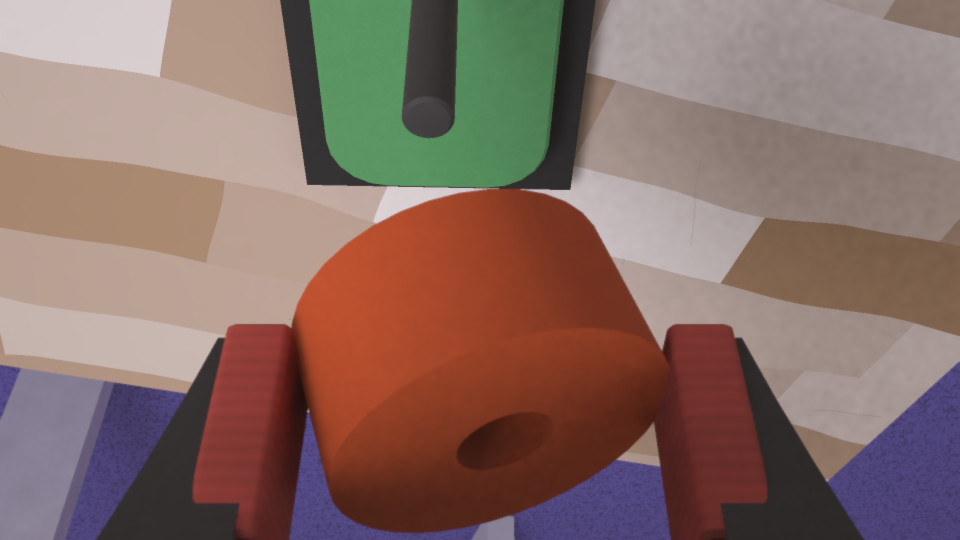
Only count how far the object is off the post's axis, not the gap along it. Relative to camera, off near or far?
Near
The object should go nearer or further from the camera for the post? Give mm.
Further, 1.7 mm.
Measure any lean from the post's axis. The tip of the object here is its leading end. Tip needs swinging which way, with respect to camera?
Away from the camera.
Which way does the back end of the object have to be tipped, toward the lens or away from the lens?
Toward the lens
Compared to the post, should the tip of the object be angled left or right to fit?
Right.
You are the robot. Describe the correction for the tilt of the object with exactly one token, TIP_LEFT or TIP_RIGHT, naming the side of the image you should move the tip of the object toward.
TIP_RIGHT
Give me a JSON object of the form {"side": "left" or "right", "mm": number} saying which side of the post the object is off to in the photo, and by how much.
{"side": "right", "mm": 3.6}
